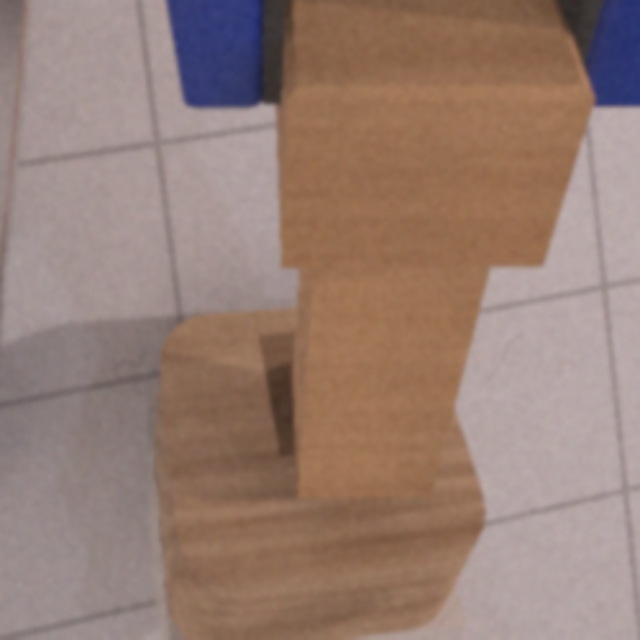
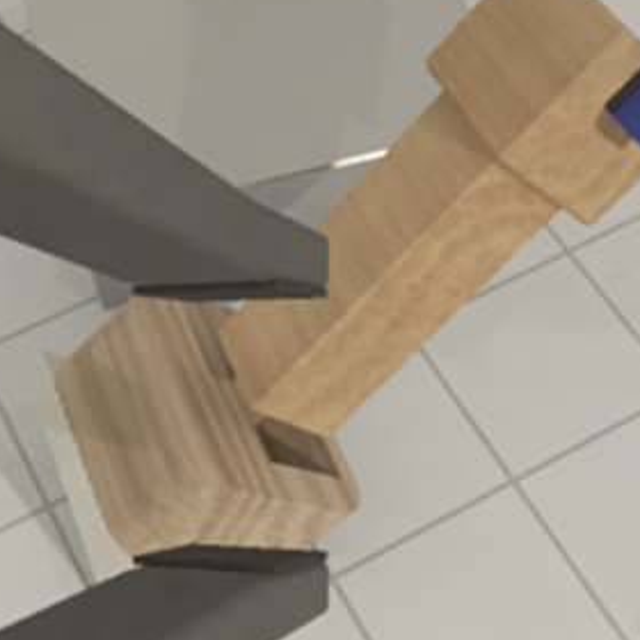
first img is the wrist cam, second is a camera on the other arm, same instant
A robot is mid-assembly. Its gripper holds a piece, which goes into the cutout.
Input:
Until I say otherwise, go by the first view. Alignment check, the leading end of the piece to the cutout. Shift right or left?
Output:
Left
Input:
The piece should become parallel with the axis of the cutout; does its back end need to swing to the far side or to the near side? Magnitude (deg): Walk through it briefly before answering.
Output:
If it were straight, the piece would be seen about 32° from end-on
It's seen about 28° from end-on
Its back end leans 32 - 28 = 4° to the near side, so its tip points to the far side
=> 4 deg to the far side
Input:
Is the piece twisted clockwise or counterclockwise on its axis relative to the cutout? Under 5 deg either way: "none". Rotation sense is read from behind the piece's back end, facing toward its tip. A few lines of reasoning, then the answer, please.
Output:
Across its tip, its midline runs from [295, 433] to [423, 432]
Matched to the cutout, that would run from [296, 442] to [421, 423]
So it's rolled about 8° clockwise
=> Clockwise
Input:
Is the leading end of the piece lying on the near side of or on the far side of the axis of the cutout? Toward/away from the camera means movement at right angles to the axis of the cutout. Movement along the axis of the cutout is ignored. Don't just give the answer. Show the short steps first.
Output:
The first view: tip at [359, 433], cutout at [333, 386]
The second view: tip at [272, 385], cutout at [285, 422]
Let g be the gap along the axis, d the offset away from the first view's camera, and s the offset to the right in the first view
s ≈ 6.1 mm
In the first view it looks -5.5 mm out along the axis: 0.55 g + 0.83 d - 0.02 s = -5.5
In the second view it looks 2.6 mm out along the axis: 0.9 g + 0.22 d - 0.37 s = 2.6
Solving: g = 8.3 mm, d = -12.0 mm
=> Near side
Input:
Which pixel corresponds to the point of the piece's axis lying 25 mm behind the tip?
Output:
[371, 346]
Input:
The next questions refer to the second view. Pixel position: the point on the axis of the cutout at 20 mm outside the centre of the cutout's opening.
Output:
[357, 364]
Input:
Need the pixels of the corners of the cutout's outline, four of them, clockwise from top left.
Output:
[227, 365], [299, 387], [341, 478], [269, 462]
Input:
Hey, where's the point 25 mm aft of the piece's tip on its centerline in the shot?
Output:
[361, 294]
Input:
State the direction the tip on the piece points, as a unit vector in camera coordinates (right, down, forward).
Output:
[-0.67, 0.66, 0.34]
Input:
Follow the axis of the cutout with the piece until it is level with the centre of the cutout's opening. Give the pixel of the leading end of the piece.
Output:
[241, 410]
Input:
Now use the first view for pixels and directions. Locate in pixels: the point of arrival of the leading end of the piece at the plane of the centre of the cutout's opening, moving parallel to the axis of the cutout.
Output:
[350, 460]
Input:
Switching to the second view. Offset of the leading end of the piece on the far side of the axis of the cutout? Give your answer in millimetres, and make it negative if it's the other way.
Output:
-11.3
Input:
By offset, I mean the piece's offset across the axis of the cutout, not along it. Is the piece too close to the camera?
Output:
Yes.
